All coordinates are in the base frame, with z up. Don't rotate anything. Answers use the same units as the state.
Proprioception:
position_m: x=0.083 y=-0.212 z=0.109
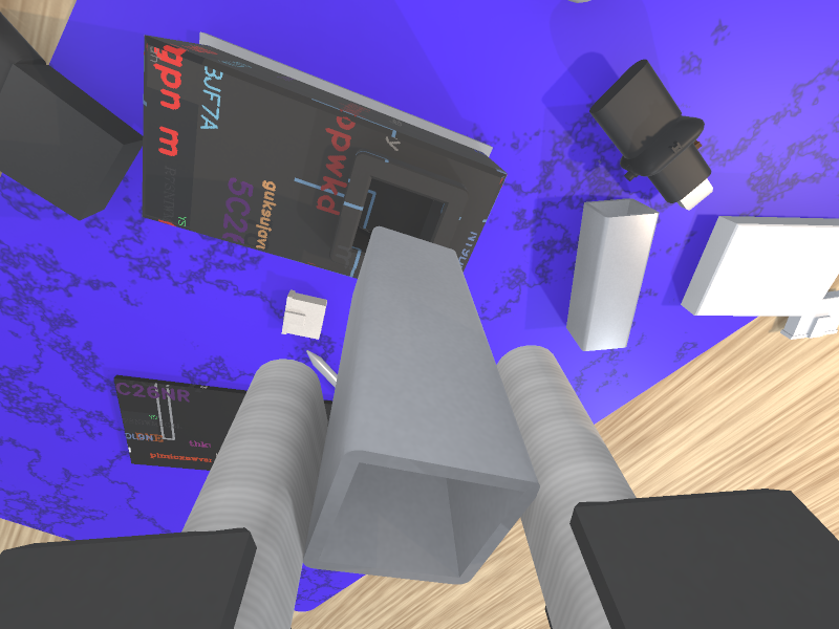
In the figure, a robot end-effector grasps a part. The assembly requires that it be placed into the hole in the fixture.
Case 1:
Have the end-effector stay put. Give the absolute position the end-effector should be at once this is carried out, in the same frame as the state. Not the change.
x=0.083 y=-0.212 z=0.109
